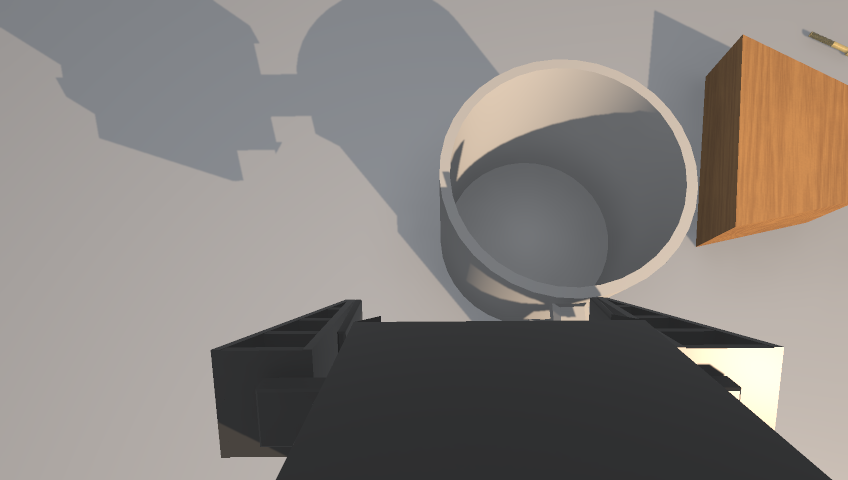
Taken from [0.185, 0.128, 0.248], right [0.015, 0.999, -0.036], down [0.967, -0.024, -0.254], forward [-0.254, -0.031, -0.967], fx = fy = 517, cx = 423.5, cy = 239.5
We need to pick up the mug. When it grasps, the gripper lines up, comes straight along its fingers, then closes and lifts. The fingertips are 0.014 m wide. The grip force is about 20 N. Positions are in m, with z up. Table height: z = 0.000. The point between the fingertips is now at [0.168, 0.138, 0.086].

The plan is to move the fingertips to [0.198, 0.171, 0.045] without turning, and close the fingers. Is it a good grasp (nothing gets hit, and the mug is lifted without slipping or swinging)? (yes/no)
no
